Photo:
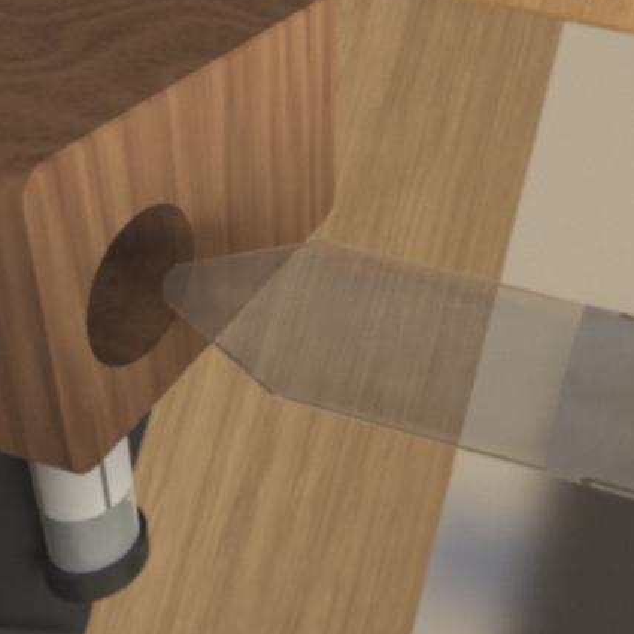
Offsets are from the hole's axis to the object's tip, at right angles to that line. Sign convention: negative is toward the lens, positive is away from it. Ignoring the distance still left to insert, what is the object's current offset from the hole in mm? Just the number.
2.0

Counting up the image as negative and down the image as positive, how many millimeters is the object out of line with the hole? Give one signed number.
-1.3 mm
